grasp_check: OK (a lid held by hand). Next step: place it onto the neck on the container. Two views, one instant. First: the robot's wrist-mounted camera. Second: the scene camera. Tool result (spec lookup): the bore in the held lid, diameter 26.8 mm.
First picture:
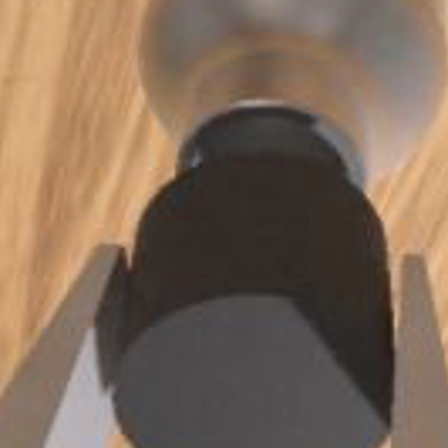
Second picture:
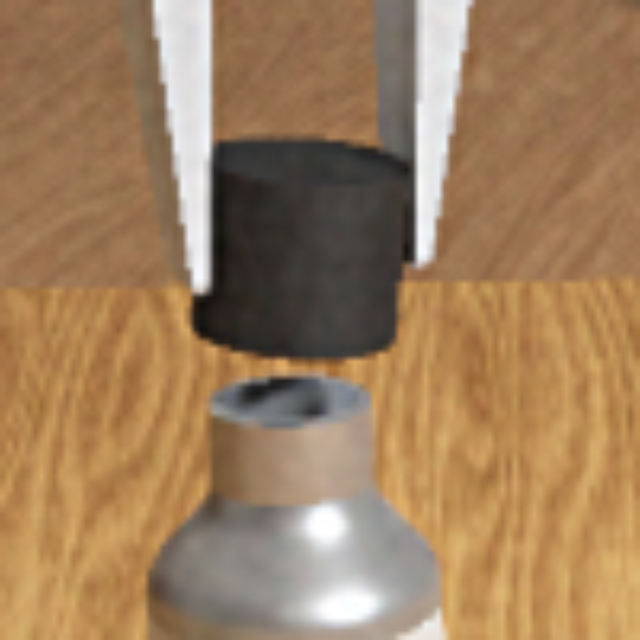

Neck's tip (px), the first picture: (271, 183)
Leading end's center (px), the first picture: (262, 253)
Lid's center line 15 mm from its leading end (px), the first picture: (259, 332)
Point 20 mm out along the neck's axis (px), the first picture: (253, 279)
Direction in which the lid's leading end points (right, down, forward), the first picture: [-0.07, -0.63, 0.77]
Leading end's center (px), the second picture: (293, 332)
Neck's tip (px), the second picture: (289, 398)
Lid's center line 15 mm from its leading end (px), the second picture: (300, 236)
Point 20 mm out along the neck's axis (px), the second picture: (286, 272)
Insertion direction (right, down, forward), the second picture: [0.02, 0.98, 0.20]
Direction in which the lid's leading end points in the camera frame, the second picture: [-0.08, 0.98, 0.17]
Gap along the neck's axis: 11.3 mm
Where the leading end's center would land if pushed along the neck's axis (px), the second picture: (294, 403)
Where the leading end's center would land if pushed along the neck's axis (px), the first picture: (272, 200)

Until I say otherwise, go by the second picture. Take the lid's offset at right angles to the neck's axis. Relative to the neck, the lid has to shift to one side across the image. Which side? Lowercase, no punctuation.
left

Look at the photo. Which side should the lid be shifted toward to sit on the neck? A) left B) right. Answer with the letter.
A

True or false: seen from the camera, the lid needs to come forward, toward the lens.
False

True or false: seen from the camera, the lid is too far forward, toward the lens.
True

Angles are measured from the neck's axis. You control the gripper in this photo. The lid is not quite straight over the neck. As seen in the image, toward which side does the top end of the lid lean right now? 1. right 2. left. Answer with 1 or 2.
1

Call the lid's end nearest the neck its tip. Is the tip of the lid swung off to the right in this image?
No.

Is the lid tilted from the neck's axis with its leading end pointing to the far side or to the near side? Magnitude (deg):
1° to the near side
